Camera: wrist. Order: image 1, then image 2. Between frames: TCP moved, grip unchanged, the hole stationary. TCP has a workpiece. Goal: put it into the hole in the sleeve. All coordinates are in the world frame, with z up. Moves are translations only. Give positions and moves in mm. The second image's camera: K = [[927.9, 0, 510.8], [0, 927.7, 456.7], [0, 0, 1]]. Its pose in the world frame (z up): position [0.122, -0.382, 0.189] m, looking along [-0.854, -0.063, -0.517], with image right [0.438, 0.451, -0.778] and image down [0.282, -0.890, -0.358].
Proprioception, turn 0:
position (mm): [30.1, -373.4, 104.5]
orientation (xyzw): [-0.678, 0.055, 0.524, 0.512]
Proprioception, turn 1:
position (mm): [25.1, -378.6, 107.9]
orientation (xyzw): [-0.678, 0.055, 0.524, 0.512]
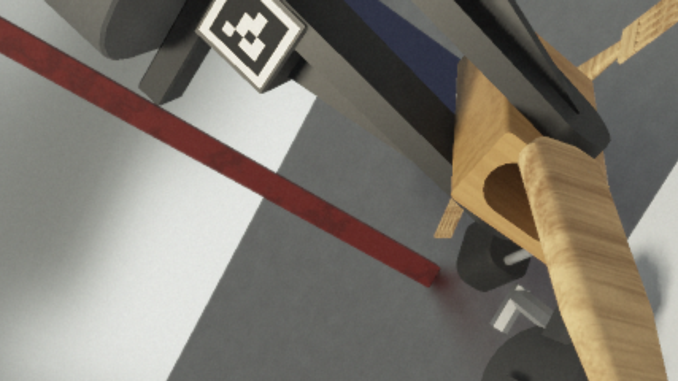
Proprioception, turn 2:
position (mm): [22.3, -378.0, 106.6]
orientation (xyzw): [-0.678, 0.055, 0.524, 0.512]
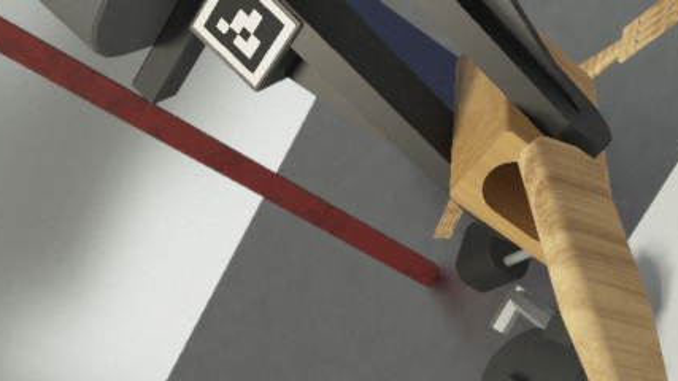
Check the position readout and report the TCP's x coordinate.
22.3
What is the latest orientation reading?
[-0.678, 0.055, 0.524, 0.512]
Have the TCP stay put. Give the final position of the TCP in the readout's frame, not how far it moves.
[22.3, -378.0, 106.6]
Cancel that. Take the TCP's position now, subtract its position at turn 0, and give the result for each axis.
[-7.8, -4.6, 2.1]
